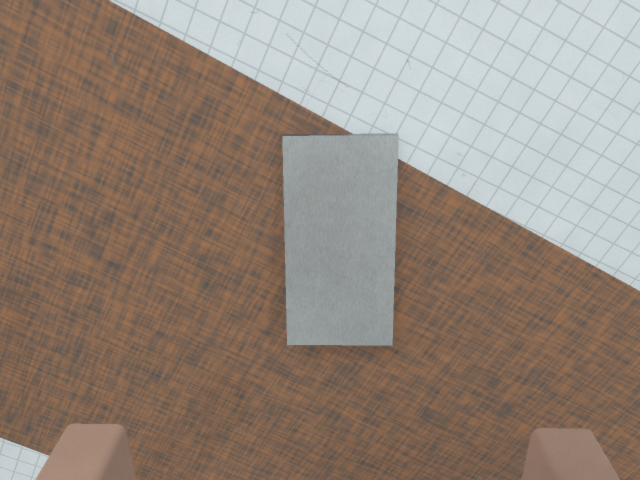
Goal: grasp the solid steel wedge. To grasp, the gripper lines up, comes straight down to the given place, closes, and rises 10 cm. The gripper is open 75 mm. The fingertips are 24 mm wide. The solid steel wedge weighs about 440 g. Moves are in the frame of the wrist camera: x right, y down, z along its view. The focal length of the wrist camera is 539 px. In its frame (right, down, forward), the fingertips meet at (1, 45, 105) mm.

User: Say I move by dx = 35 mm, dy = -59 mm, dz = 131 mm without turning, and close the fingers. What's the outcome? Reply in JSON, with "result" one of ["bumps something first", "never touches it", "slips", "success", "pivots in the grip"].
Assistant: {"result": "bumps something first"}

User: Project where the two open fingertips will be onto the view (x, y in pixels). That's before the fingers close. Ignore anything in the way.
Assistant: (317, 207) and (489, 208)

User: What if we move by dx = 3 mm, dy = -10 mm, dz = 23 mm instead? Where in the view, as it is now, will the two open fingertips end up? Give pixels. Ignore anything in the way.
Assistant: (178, 384) and (495, 387)

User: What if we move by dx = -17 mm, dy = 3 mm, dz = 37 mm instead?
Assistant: (118, 419) and (403, 422)

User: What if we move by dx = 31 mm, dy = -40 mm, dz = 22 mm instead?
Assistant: (298, 258) and (619, 259)

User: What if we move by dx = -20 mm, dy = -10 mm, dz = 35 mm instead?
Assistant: (104, 374) and (394, 376)
